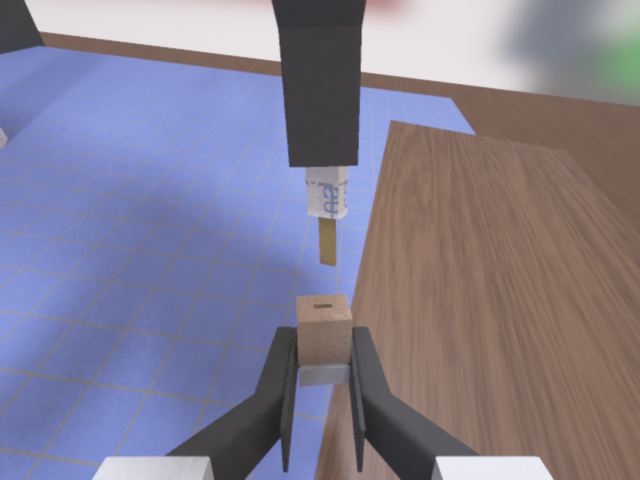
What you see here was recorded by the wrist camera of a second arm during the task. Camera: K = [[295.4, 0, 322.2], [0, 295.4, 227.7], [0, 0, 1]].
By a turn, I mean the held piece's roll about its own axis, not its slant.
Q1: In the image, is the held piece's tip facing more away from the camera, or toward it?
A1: away
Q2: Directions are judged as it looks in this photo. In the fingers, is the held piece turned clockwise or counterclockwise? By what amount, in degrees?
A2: 25.8 deg clockwise
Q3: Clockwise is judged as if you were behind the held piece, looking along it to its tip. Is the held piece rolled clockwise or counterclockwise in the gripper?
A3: clockwise
